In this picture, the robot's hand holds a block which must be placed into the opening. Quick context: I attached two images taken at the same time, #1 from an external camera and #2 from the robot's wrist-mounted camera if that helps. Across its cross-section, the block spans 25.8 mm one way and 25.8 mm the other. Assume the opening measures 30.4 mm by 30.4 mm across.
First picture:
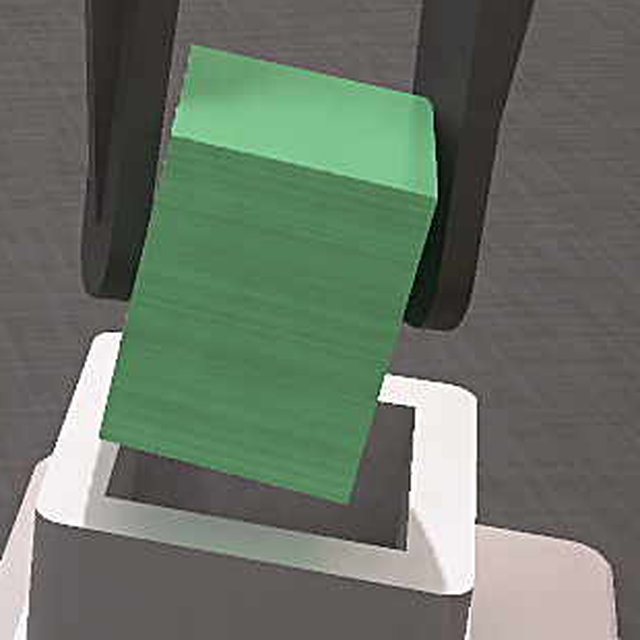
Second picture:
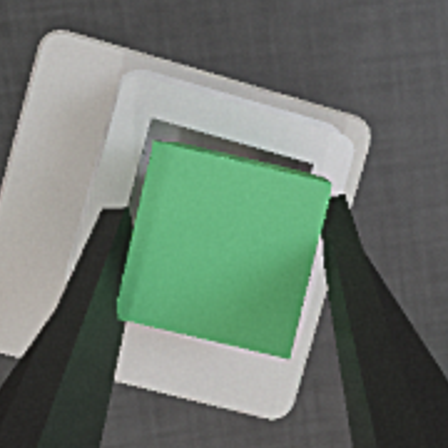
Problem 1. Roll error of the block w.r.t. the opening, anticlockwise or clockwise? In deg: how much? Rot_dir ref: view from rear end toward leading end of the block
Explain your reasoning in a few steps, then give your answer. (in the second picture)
Across its leading end, its midline runs from [164, 213] to [306, 247]
Matched to the opening, that would run from [165, 210] to [305, 250]
So it's rolled about 3° anticlockwise
Final answer: Anticlockwise, 3°

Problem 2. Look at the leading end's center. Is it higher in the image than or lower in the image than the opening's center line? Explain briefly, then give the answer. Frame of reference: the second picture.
Leading end at [235, 230], opening at [210, 222]
Gap along the axis ≈ 4.1 mm
Pushed straight in, it lands at [234, 227]
Its miss has a component of 6.0 px toward the bottom of the picture
Scale that way ≈ 5.49 px/mm
Offset = 6.0 / 5.49 = 1.1 mm
Final answer: Lower

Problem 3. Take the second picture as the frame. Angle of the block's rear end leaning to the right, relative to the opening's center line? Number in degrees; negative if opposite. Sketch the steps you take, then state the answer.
Leading end at [235, 230]
30 mm back along its center line: [224, 247]
If it were straight, that would be at [250, 254]
The difference has a component of 25.4 px to the left
At about 6.8 px/mm, that's 25.4 / 6.8 = 3.7 mm
Its rear end leans asin(3.7 / 30) = 7° that way, so its leading end points to the right
Final answer: -7

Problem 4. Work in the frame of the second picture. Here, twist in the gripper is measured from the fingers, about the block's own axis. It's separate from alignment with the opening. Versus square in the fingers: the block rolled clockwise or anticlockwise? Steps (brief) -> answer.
Across its leading end, its midline runs from [164, 213] to [306, 247]
Square in the fingers, that would run from [163, 234] to [308, 226]
So it's rolled about 17° clockwise
Final answer: Clockwise

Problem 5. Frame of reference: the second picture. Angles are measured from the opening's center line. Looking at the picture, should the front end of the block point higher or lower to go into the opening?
higher

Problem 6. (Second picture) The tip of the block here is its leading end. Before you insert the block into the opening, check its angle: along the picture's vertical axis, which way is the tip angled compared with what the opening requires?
Down

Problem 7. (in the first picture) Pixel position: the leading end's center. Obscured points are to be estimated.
[228, 410]

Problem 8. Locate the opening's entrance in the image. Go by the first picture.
[265, 449]

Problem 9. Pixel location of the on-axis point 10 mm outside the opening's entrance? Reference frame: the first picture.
[275, 368]

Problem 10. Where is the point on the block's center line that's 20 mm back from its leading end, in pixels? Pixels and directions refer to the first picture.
[271, 249]

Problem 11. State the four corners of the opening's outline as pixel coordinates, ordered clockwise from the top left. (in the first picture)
[145, 362], [416, 406], [406, 551], [103, 496]

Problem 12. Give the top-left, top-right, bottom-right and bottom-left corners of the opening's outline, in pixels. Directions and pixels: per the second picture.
[151, 117], [314, 163], [268, 323], [106, 281]

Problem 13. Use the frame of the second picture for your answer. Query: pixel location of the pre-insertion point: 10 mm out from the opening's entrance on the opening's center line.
[213, 228]

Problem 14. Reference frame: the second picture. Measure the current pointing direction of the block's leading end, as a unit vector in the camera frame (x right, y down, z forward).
[0.02, -0.08, 1.00]

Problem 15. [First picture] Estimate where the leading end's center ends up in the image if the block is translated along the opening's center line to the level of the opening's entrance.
[225, 443]
